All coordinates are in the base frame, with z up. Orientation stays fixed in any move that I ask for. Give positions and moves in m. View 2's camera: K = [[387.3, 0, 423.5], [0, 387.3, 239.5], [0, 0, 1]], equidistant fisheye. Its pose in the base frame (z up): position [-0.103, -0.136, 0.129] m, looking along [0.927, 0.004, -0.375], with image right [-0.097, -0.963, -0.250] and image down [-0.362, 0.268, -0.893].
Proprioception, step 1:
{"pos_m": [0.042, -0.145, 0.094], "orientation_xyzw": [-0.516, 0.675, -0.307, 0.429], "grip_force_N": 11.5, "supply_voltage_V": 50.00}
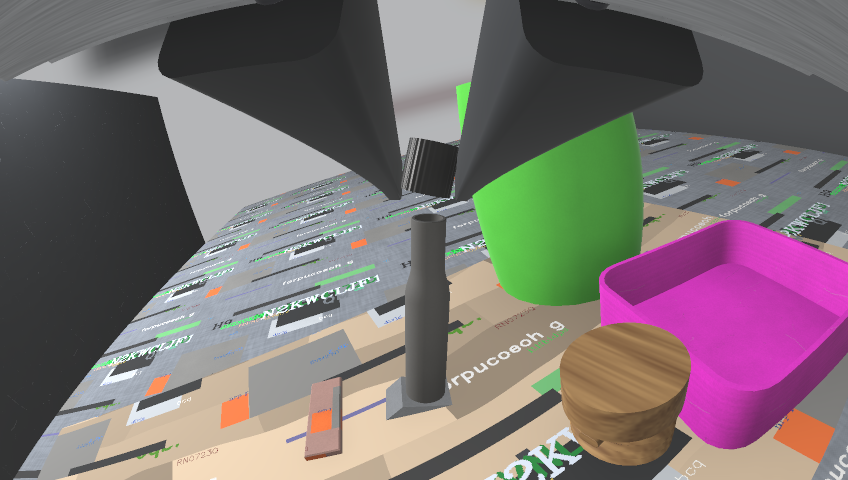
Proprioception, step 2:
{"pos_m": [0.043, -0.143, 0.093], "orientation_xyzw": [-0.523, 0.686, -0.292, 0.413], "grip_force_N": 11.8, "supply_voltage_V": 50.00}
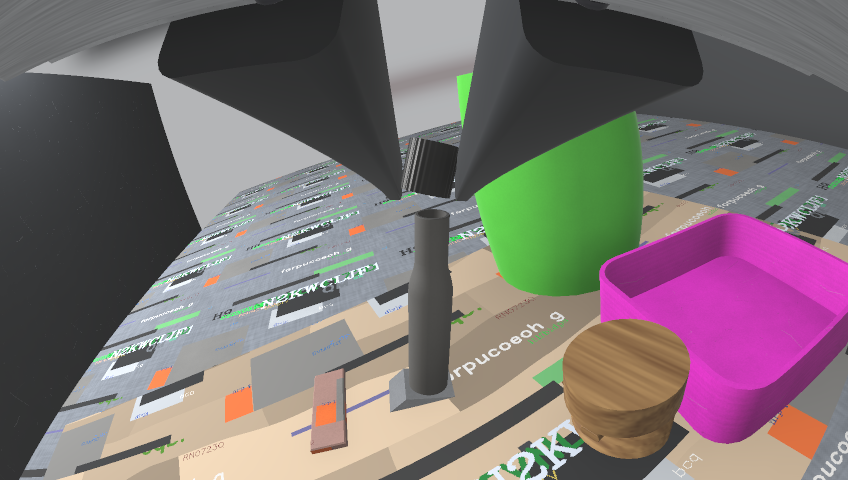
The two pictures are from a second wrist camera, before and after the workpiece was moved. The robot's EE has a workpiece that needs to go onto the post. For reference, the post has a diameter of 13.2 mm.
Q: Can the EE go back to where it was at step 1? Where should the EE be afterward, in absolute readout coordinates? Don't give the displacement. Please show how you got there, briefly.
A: Now at [0.043, -0.143, 0.093]
Move by [-0.001, -0.002, 0.001]
x: 0.043 - 0.001 = 0.042
y: -0.143 - 0.002 = -0.145
z: 0.093 + 0.001 = 0.094
Answer: [0.042, -0.145, 0.094]
